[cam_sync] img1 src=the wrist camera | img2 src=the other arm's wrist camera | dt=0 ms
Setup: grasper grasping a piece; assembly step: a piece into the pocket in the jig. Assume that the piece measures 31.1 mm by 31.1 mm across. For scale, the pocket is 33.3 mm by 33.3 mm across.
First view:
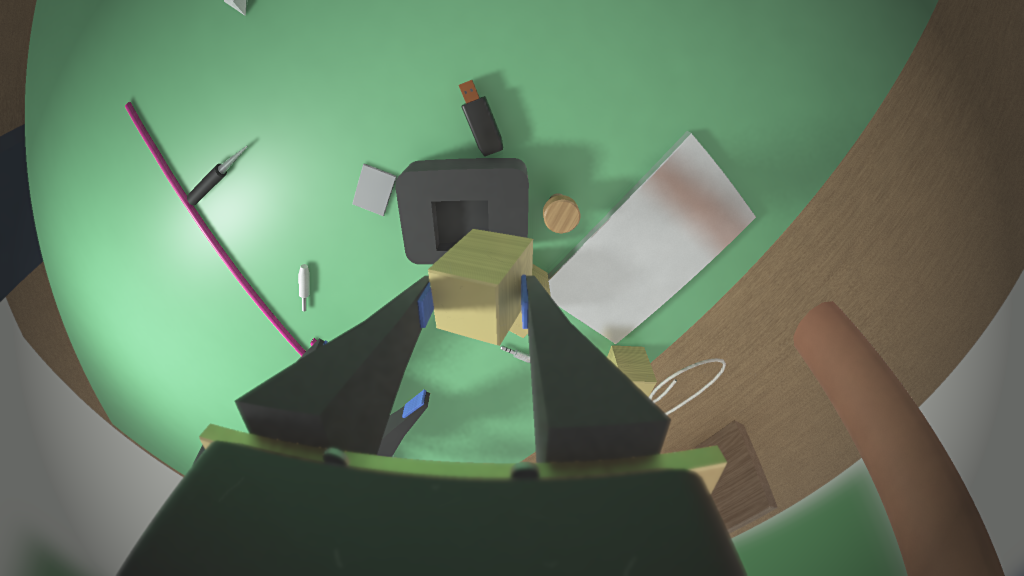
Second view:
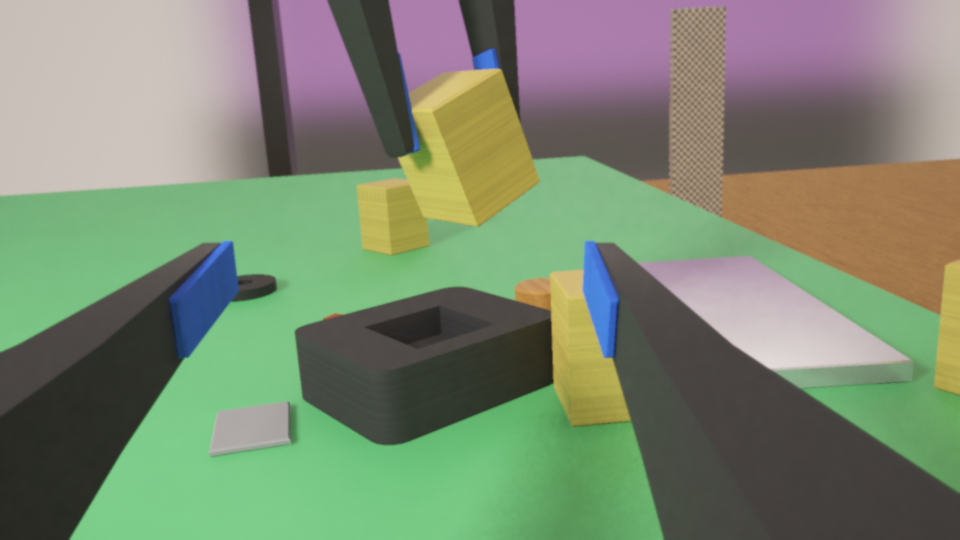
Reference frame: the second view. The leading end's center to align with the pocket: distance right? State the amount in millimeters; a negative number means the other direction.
-21.3

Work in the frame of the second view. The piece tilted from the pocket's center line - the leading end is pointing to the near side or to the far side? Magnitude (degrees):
13° to the far side

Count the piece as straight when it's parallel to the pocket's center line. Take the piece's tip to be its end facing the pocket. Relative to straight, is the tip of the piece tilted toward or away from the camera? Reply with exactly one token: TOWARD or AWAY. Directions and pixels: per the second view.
AWAY

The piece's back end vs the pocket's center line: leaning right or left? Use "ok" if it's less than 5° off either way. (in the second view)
left

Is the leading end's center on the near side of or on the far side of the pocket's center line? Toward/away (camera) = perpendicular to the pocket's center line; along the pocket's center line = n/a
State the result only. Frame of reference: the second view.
far side

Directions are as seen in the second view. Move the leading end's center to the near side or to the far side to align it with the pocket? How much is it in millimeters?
15.2 mm to the near side
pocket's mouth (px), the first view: (460, 226)
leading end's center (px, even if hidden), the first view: (503, 261)
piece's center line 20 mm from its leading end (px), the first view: (486, 281)
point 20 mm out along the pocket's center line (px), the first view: (456, 242)
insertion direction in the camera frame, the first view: [0.00, -0.57, 0.82]
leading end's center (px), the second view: (481, 201)
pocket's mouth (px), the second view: (429, 325)
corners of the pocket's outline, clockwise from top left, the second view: (363, 327), (439, 305), (496, 324), (417, 349)
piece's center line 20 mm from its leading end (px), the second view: (462, 151)
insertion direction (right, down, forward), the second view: [0.06, 0.97, 0.25]
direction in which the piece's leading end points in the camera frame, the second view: [0.34, 0.83, 0.44]
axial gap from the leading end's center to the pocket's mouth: 40.1 mm
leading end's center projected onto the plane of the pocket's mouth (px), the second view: (487, 308)
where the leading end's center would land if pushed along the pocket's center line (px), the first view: (504, 227)

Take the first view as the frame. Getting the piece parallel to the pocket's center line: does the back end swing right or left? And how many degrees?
21° right

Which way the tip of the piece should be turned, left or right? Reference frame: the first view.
It should be turned to the left.
